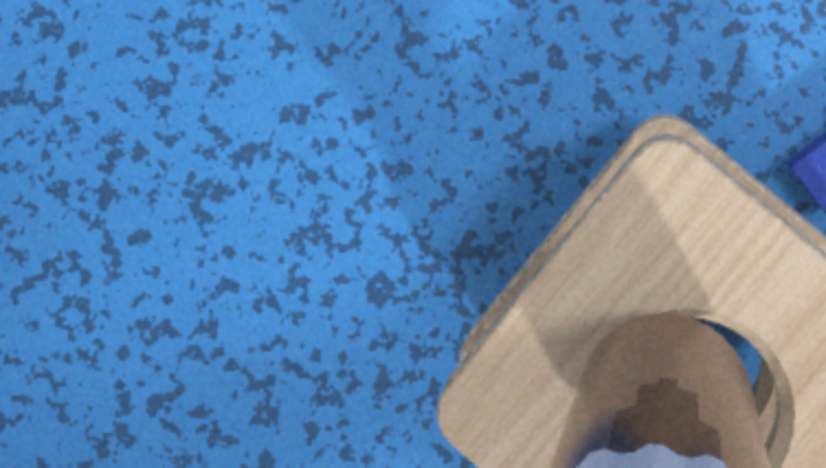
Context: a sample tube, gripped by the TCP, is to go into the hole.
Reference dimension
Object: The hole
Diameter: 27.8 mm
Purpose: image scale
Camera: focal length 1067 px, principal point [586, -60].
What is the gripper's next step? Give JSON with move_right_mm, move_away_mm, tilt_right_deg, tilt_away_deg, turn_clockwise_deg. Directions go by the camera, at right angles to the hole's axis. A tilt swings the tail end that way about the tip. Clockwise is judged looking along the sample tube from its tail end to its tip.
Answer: {"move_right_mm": 3.6, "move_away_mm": 3.6, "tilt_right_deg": 2, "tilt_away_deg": 7, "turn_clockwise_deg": 0}
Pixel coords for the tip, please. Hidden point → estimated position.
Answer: [665, 401]
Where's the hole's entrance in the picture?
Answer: [689, 413]
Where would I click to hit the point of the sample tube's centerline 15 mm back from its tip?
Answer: [663, 434]
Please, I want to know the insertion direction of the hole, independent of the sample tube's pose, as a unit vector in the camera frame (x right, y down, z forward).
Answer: [0.05, 0.01, 1.00]
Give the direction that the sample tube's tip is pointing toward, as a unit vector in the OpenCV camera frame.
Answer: [0.09, 0.14, 0.99]
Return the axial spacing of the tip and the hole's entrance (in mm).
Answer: 4
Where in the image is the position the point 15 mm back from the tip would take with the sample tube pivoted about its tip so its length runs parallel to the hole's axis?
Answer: [667, 448]
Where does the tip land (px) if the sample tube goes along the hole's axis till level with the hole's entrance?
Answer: [664, 391]
